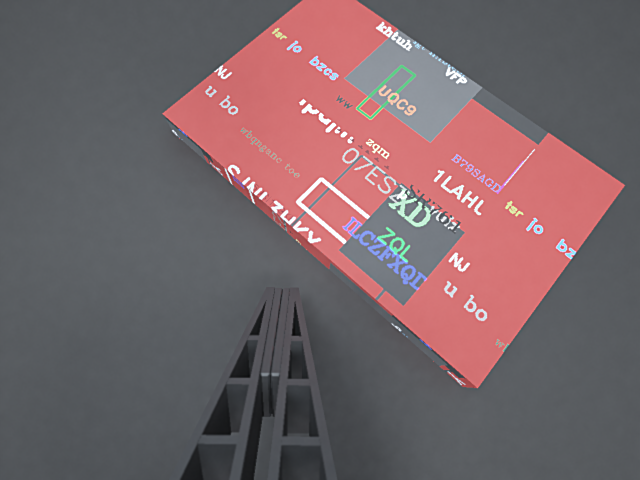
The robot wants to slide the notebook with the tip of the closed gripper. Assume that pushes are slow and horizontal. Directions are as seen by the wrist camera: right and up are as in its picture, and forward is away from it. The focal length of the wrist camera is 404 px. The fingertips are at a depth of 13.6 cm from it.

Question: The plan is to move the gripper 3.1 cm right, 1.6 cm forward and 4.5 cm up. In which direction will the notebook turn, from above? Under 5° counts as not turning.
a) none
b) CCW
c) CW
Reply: a

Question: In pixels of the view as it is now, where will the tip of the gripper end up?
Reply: (369, 180)

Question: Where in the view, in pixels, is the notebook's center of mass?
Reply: (386, 157)

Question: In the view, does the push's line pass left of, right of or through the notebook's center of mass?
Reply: Through it
